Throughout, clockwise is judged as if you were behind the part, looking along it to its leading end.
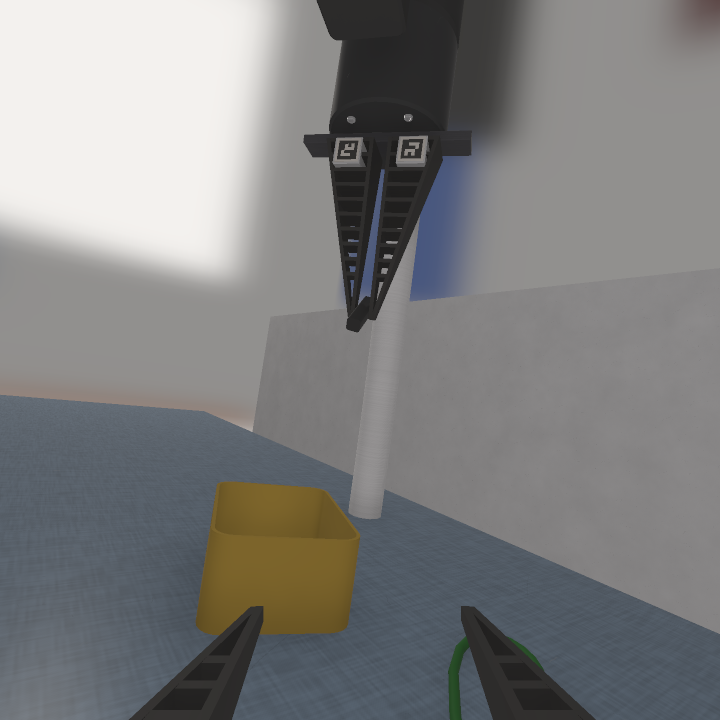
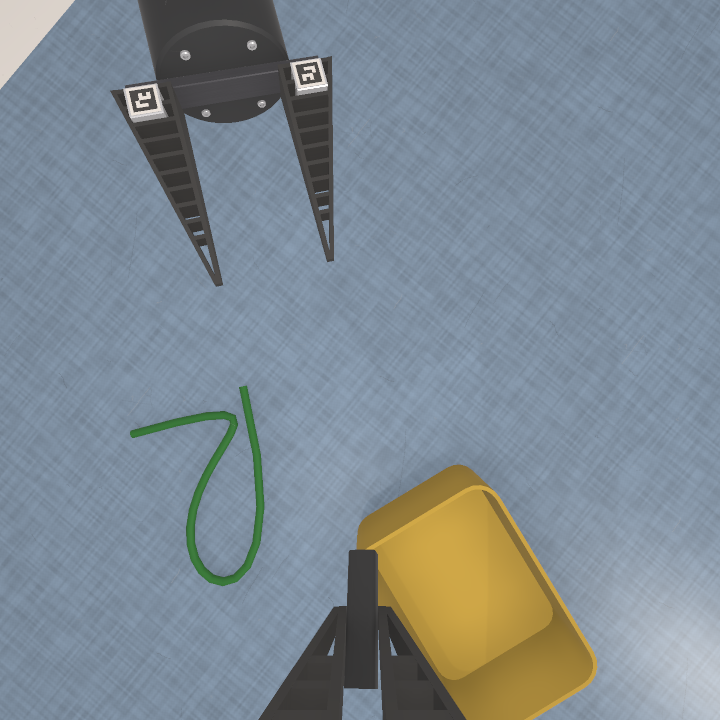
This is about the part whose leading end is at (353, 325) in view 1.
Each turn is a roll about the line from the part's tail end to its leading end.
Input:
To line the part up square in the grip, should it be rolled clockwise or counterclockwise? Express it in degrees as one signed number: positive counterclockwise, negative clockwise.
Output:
-11
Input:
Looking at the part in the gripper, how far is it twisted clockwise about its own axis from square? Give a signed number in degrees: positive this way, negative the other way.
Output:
-11
